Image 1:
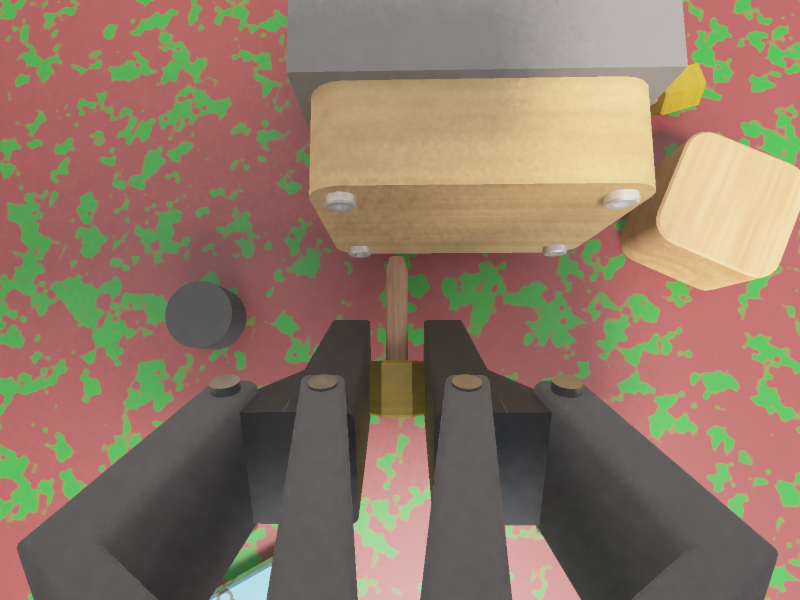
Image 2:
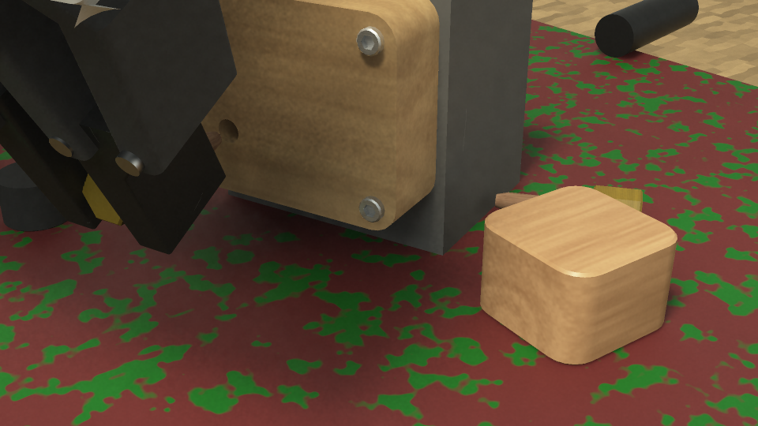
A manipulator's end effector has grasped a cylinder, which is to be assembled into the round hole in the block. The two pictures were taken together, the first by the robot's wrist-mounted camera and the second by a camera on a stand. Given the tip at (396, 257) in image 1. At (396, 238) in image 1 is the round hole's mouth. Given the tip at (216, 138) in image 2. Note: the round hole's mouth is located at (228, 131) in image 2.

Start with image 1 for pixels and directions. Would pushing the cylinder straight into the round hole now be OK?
Yes. It's lined up and straight, so slide it straight in.
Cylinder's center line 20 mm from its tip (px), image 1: (397, 347)
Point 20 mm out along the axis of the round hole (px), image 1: (396, 327)
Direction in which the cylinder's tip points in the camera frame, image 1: [0.00, -0.99, 0.13]
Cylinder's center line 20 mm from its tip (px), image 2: (154, 171)
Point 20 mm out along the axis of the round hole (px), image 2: (168, 163)
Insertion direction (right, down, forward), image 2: [0.51, -0.40, 0.76]
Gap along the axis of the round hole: 4.4 mm
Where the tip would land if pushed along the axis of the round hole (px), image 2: (228, 131)
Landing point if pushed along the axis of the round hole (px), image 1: (396, 238)
